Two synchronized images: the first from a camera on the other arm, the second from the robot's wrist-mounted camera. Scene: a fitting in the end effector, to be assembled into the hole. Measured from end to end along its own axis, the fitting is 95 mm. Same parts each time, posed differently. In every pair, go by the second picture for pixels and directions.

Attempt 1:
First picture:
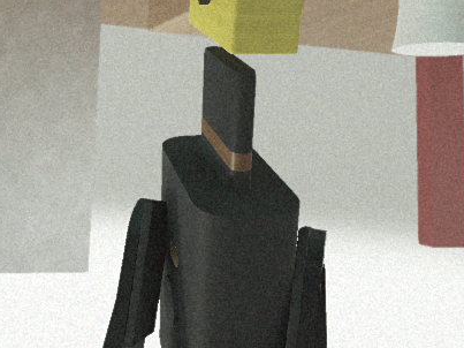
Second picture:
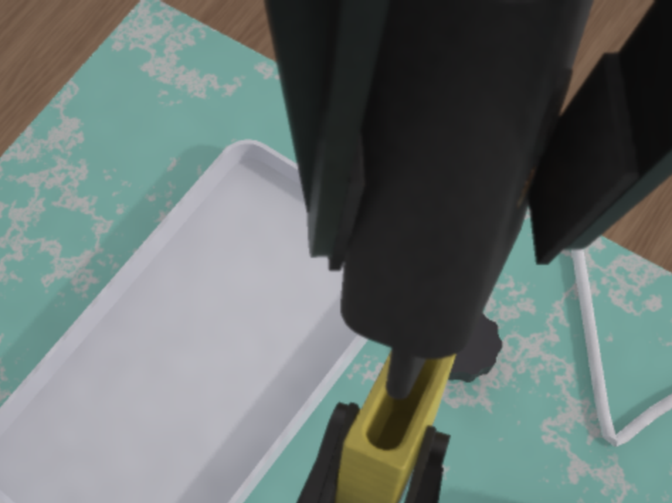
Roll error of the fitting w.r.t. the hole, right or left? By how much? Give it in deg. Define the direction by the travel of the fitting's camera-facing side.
Left, 1 deg

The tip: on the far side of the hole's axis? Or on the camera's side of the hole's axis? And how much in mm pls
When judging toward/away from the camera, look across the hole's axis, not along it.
Far side, 6.6 mm

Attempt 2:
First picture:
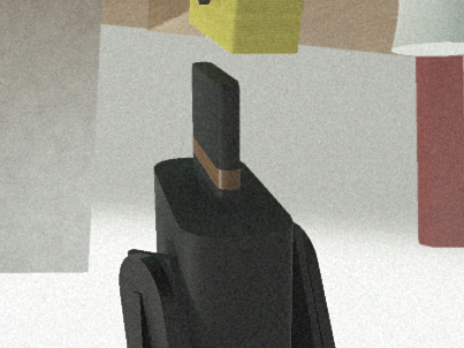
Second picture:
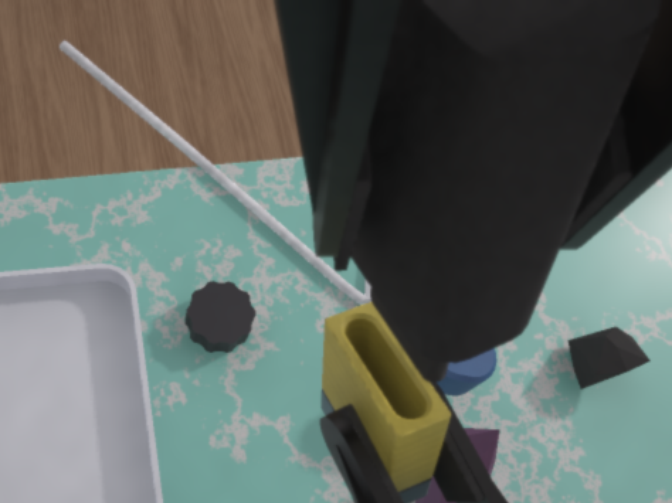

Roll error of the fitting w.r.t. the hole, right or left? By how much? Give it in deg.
Right, 1 deg

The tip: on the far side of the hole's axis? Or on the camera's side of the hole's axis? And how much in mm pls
Far side, 3.1 mm

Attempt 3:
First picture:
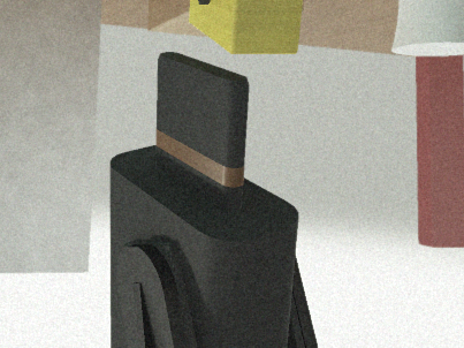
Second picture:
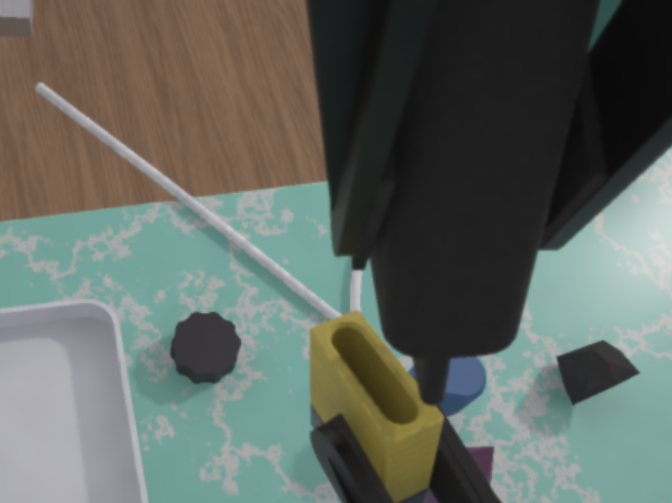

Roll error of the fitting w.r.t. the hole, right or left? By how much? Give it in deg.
Left, 25 deg
